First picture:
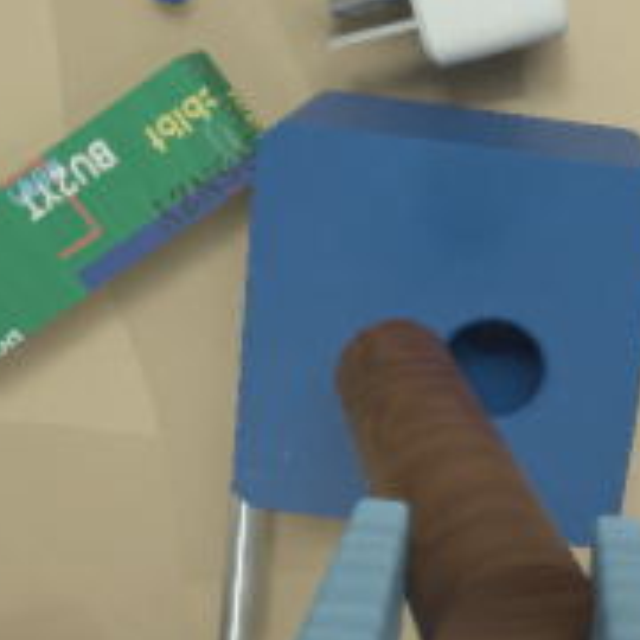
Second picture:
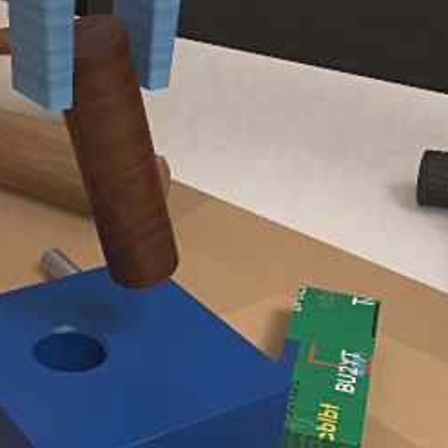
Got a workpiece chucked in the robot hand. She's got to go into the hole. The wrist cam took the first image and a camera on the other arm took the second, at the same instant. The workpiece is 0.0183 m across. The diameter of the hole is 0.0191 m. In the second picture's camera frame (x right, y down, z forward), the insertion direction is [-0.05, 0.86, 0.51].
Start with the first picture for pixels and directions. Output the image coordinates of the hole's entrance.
(491, 372)
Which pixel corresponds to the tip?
(393, 373)
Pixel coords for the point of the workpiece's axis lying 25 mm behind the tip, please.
(429, 449)
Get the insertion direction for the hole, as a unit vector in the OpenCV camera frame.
[0.00, -0.24, 0.97]
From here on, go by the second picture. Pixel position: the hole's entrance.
(69, 348)
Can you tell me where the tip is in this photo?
(143, 264)
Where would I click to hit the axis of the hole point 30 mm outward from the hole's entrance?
(73, 250)
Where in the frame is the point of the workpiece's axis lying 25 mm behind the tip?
(123, 186)
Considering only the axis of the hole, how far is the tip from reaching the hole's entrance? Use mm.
26.6 mm
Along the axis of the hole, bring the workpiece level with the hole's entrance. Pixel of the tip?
(136, 350)
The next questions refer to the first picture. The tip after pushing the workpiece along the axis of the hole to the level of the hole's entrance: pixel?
(412, 314)
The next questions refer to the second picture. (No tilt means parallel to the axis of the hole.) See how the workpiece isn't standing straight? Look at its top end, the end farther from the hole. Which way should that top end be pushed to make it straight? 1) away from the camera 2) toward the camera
1
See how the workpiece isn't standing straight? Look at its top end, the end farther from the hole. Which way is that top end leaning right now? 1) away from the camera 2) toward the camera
2
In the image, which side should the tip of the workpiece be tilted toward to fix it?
Left
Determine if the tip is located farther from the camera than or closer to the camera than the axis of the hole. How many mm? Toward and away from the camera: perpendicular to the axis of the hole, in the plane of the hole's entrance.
0.9 mm farther
